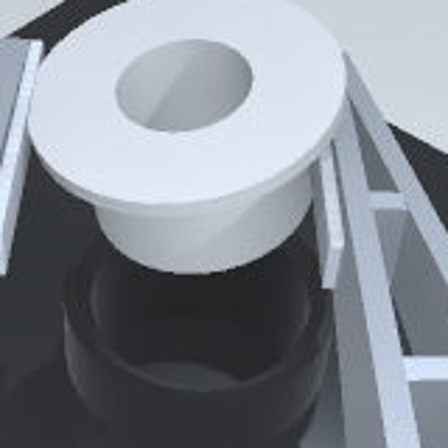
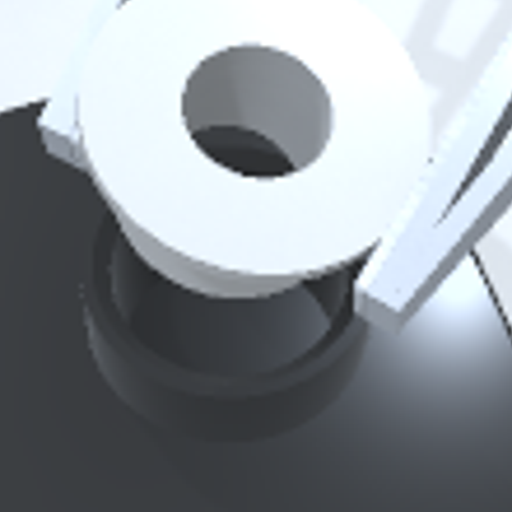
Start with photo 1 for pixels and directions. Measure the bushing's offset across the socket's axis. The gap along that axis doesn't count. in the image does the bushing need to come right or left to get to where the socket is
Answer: right
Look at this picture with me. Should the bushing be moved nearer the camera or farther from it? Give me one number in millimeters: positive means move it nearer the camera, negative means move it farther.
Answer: +1 mm
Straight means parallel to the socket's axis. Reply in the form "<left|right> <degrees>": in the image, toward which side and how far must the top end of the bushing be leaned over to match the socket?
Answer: right 10
